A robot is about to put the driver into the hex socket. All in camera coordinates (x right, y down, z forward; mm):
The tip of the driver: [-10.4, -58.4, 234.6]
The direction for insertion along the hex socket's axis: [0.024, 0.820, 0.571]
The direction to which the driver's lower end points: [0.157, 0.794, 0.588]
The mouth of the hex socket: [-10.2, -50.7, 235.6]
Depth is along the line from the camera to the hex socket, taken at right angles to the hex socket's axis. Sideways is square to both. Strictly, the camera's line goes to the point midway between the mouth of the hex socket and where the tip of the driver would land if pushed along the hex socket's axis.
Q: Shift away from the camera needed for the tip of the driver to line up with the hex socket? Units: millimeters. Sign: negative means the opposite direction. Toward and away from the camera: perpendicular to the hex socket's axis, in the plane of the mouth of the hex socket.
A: -4
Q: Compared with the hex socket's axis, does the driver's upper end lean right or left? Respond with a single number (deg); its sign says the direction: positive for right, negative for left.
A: -8
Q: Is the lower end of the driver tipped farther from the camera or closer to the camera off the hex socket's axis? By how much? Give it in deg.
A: 1° farther
